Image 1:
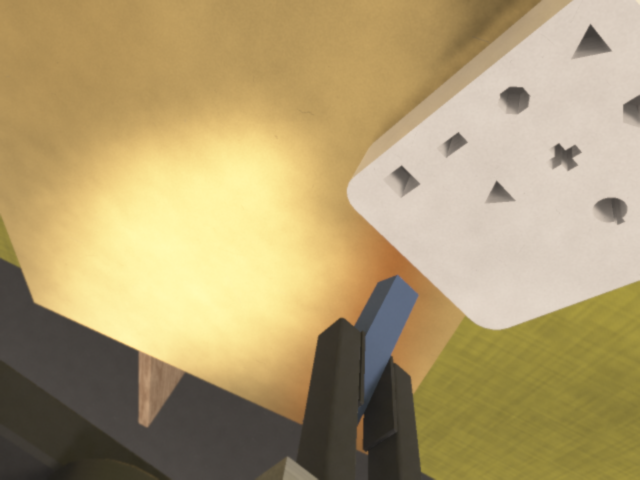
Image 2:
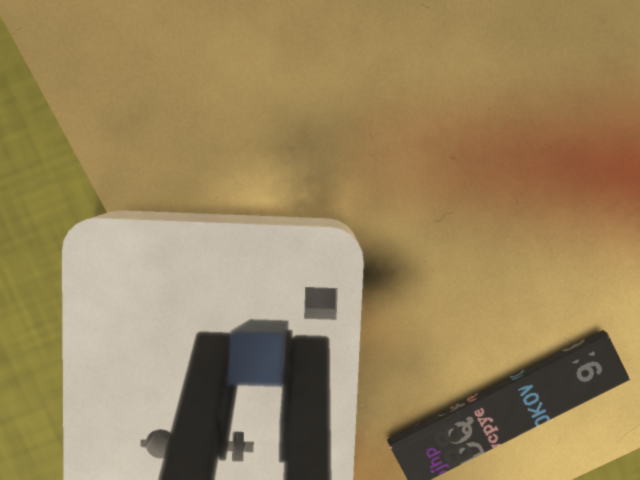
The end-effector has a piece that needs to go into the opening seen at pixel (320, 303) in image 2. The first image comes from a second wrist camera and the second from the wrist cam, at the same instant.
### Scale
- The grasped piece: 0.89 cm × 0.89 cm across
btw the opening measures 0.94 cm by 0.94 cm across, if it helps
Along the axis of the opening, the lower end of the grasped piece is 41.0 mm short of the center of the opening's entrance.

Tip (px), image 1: [398, 287]
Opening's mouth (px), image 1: [401, 181]
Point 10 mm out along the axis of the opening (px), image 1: [394, 198]
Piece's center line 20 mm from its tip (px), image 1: [370, 343]
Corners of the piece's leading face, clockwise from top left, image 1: [378, 281], [397, 273], [419, 294], [398, 300]
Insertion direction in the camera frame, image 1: [0.35, -0.61, 0.71]
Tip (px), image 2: [268, 339]
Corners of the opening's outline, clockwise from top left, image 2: [305, 286], [337, 288], [336, 319], [304, 318]
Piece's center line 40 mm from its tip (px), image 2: [258, 355]
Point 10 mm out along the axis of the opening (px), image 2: [321, 311]
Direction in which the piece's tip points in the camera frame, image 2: [-0.03, 0.07, 1.00]
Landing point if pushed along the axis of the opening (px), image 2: [277, 301]
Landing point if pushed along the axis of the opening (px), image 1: [425, 207]

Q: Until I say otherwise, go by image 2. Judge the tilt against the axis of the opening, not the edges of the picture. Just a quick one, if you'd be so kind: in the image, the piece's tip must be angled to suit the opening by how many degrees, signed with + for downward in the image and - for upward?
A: -11.3°

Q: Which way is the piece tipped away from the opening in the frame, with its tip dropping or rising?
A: dropping

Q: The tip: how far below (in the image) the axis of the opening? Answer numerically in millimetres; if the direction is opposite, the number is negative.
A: -0.7
